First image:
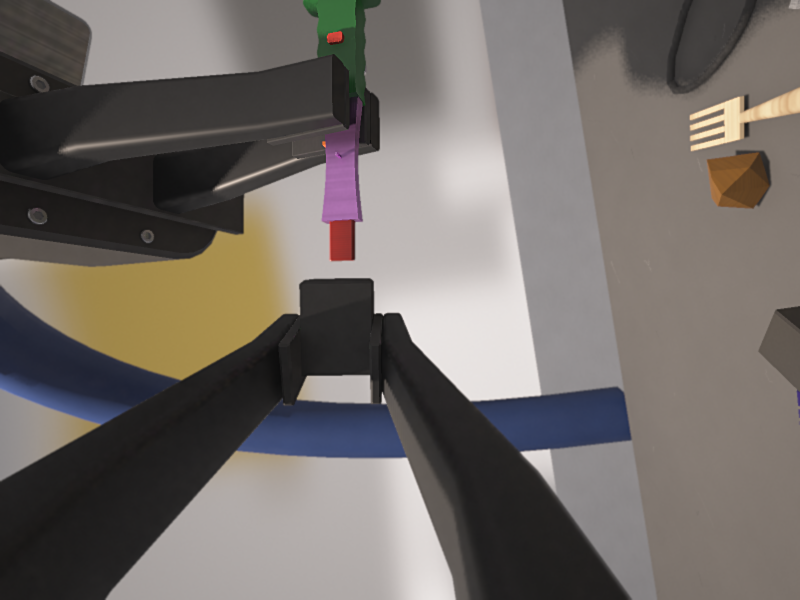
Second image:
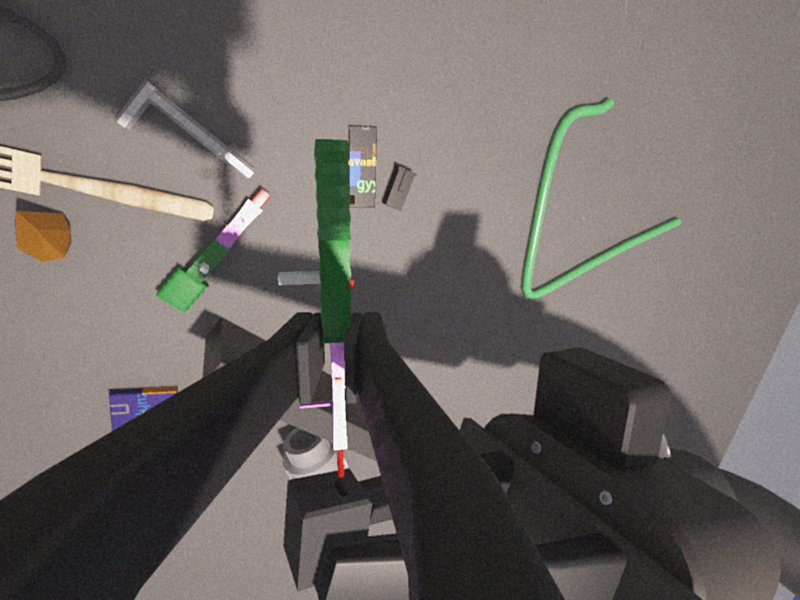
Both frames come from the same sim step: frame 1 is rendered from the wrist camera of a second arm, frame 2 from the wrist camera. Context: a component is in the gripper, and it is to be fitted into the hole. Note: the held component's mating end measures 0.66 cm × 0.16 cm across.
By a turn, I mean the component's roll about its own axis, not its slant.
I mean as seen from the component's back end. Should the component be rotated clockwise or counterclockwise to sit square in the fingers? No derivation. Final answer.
clockwise

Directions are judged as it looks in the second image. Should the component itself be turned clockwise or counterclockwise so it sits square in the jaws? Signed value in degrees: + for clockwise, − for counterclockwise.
+10
